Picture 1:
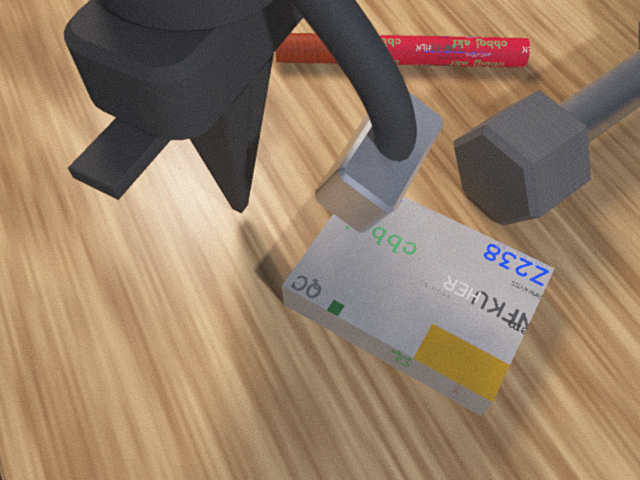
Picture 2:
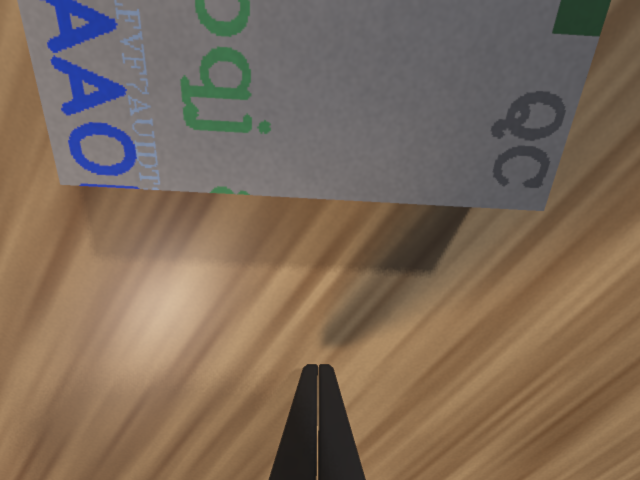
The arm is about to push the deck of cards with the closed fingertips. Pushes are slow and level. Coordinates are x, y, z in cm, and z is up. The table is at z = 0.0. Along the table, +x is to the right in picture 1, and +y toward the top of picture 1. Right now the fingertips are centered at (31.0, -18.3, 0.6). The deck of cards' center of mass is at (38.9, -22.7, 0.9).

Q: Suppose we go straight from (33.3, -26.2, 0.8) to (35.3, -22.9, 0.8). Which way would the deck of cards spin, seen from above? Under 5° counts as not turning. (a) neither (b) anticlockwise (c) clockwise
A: c
